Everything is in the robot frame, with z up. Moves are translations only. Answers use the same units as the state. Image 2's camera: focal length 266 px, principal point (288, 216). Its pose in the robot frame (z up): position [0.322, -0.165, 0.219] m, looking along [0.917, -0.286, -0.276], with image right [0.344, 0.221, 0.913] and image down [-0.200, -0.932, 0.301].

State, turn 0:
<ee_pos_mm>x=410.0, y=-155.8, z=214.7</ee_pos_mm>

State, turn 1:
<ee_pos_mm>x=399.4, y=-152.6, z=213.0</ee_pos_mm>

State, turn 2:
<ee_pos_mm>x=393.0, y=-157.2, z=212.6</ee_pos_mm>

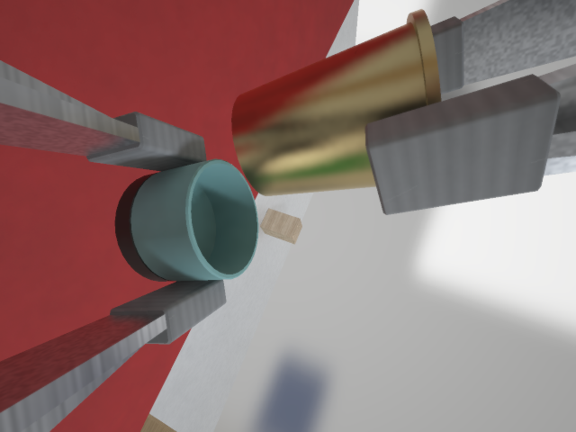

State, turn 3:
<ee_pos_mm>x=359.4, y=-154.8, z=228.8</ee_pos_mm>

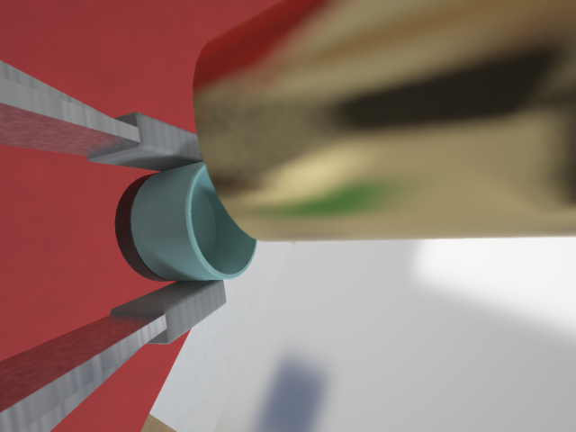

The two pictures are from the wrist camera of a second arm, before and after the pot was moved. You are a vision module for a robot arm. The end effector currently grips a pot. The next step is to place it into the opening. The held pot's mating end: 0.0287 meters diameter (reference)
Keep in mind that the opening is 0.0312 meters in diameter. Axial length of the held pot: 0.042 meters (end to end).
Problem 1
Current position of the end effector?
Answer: x=359.4, y=-154.8, z=228.8
